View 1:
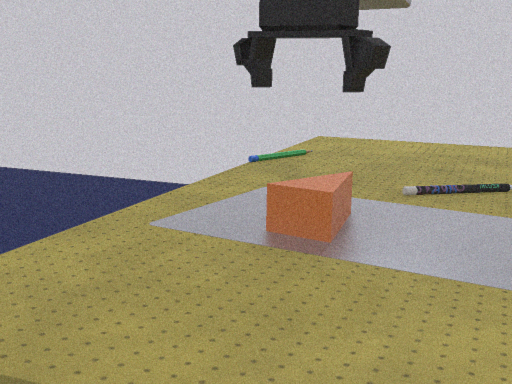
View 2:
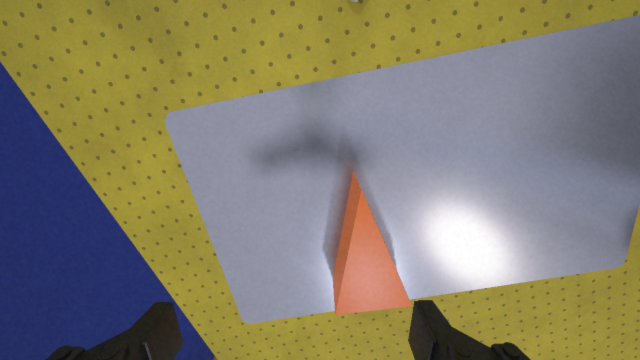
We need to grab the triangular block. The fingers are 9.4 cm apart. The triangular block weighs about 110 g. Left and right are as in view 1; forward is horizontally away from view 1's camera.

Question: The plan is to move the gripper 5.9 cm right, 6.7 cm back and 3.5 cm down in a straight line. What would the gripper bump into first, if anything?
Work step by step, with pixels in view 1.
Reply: Path of the gripper's tip: (304, 89) to (382, 138)
Height above the table: 11.2 cm to 7.7 cm
Nothing is in the way.
Answer: Nothing
